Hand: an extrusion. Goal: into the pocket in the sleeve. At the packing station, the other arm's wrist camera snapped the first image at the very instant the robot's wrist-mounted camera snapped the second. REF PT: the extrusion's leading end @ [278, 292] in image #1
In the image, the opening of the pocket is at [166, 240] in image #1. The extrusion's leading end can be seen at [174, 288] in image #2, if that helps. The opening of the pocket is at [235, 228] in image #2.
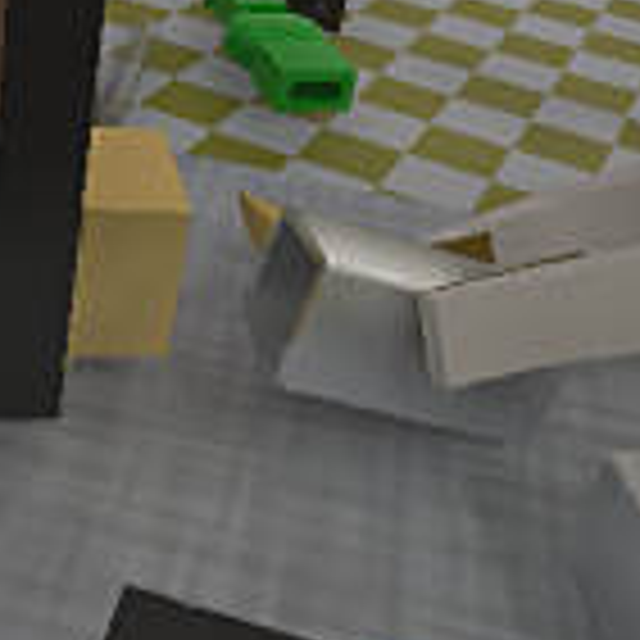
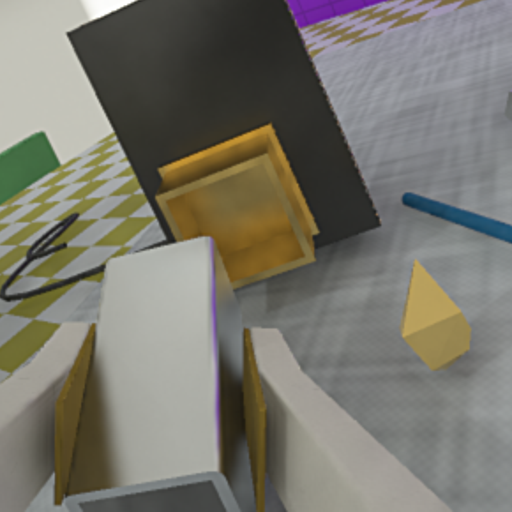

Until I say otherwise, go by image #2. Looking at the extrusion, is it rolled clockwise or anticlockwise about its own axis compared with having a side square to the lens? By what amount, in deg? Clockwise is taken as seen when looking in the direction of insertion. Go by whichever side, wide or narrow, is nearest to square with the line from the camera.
anticlockwise, 20 deg
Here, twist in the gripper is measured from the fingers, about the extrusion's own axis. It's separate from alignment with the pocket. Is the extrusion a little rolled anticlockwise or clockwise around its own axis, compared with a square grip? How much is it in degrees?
anticlockwise, 18 deg
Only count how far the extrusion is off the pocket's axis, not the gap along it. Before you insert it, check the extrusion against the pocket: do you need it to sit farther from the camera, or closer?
Closer
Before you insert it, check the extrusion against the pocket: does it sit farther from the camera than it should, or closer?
Farther
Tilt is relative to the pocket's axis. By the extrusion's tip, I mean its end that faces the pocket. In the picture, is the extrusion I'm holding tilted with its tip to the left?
Yes
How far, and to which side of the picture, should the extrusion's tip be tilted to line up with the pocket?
8° to the right
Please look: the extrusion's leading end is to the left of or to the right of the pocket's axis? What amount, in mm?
left, 14 mm
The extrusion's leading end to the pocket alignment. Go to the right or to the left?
right
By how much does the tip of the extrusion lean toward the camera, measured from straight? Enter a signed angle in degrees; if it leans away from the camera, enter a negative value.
13°
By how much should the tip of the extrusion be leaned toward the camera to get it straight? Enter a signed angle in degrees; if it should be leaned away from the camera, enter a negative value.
-13°
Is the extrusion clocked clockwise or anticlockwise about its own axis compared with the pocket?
clockwise
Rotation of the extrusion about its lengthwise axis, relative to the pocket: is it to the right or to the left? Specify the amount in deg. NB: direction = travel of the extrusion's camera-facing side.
right, 8 deg
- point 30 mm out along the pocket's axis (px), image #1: [297, 244]
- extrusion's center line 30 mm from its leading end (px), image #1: [401, 325]
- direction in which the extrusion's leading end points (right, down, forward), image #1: [-0.93, -0.26, -0.26]
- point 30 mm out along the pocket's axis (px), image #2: [229, 280]
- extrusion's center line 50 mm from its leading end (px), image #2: [168, 469]
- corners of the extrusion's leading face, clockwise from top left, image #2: [103, 260], [212, 234], [243, 316], [141, 338]
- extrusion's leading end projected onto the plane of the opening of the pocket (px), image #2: [184, 251]
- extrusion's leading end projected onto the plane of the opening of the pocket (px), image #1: [177, 290]
